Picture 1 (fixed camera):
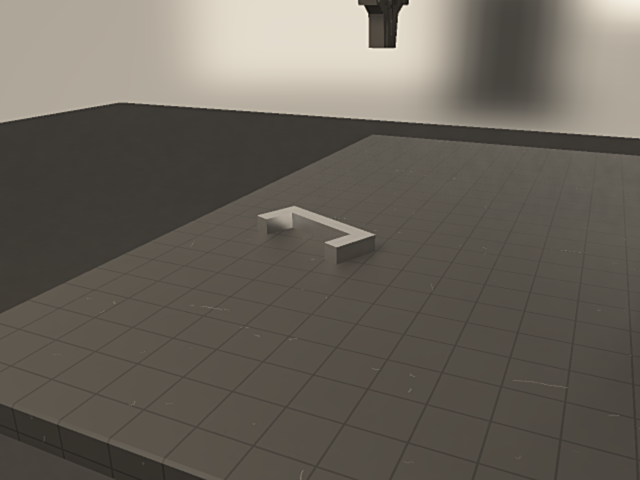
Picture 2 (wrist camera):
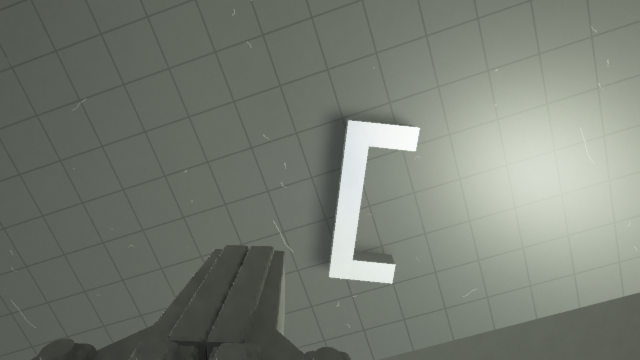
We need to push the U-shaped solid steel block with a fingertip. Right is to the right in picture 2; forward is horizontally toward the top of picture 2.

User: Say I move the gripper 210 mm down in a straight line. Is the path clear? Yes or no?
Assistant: No
